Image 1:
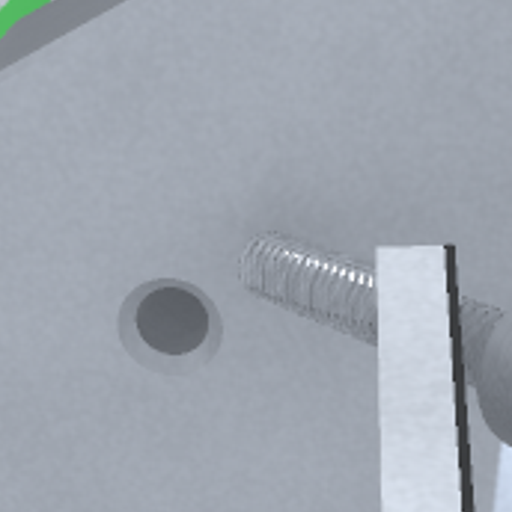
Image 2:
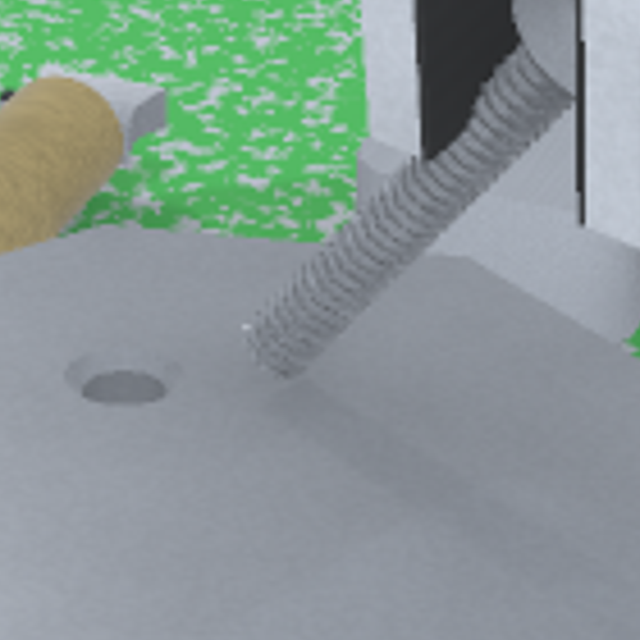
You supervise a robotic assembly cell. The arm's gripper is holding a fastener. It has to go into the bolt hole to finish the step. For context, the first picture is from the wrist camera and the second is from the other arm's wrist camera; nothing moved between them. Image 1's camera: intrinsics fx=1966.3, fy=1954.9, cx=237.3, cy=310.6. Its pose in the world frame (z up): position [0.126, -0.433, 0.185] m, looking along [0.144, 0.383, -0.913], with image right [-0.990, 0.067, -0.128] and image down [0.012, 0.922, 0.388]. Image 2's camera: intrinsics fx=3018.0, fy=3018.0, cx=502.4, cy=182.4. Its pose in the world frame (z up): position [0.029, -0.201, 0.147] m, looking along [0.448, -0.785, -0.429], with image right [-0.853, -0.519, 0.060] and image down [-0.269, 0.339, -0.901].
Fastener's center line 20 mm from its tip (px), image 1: (396, 313)
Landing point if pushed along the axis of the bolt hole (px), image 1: (270, 253)
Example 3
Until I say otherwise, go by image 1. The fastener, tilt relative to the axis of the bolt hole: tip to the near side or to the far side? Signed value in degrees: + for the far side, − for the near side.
22
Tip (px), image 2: (272, 349)
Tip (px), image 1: (267, 264)
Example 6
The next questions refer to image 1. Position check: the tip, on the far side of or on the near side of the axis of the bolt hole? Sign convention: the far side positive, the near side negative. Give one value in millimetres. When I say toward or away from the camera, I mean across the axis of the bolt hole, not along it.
-10
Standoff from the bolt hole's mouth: 2 mm
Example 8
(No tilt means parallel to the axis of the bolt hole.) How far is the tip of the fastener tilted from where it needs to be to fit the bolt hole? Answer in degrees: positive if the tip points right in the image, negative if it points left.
-31°
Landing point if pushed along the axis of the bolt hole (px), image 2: (271, 377)
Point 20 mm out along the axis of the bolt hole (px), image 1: (129, 428)
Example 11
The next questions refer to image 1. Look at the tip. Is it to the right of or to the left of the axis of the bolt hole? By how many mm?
6 mm right
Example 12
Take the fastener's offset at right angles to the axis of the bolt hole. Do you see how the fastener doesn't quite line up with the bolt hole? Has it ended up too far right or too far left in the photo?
It's ended up too far right.
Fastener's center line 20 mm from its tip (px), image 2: (423, 198)
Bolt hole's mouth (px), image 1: (169, 327)
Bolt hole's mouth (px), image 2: (124, 375)
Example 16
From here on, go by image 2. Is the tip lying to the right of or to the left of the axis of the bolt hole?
Right
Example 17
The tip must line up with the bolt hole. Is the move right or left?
Left
